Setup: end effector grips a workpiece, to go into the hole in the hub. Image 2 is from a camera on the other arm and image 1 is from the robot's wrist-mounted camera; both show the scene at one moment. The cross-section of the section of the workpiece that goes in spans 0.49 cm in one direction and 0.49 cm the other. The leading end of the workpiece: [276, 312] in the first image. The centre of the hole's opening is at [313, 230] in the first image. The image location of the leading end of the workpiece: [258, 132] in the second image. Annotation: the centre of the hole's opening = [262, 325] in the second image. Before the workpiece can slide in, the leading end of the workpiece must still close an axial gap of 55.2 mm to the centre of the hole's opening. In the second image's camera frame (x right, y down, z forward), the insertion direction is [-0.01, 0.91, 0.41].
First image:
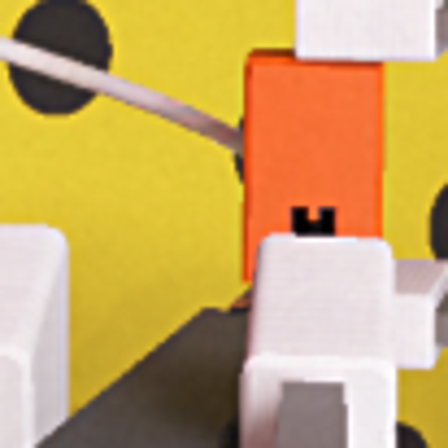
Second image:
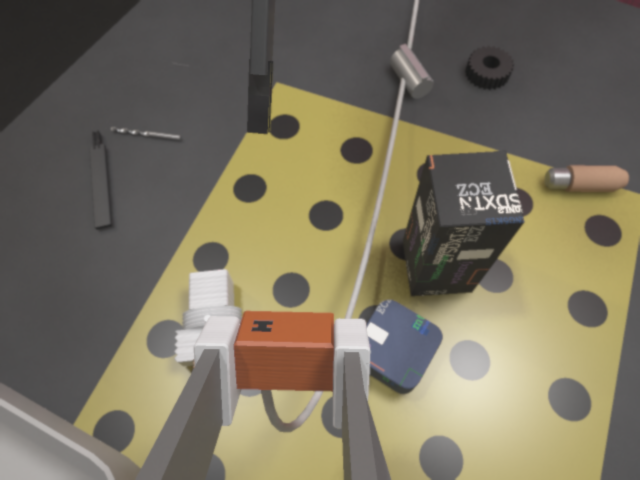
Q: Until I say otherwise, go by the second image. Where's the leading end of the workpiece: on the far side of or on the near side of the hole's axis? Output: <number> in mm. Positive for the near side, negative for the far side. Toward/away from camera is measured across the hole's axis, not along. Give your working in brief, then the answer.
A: Tip at [258, 132], hole at [262, 325]
Gap along the axis ≈ 55.2 mm
Pushed straight in, it lands at [266, 323]
Its miss has a component of 1.8 px to the far side
Scale that way ≈ 1.96 px/mm
Offset = 1.8 / 1.96 = 0.9 mm
=> -0.9
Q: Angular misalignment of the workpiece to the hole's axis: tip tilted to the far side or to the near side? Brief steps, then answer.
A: If it were straight, the workpiece would be seen about 78° from end-on
It's seen about 81° from end-on
Its back end leans 81 - 78 = 3° to the far side, so its tip points to the near side
=> Near side
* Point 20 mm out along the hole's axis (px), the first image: [305, 259]
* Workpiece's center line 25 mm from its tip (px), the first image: [241, 350]
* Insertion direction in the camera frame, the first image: [0.04, 0.00, 1.00]
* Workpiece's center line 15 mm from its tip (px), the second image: [261, 66]
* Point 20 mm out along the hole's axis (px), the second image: [259, 263]
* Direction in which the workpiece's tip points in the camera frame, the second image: [-0.08, 0.93, 0.36]
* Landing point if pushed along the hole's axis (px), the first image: [304, 221]
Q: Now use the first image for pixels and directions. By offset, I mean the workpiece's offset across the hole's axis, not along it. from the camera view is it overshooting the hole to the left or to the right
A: to the left
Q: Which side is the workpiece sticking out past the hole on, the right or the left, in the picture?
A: left
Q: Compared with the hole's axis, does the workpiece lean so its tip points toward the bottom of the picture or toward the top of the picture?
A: Down
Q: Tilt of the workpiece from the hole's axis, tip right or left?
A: Right
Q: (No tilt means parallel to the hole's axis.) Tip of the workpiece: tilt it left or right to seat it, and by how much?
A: Left by 3°
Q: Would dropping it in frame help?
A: Yes
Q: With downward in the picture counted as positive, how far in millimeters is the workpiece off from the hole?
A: -1.1 mm
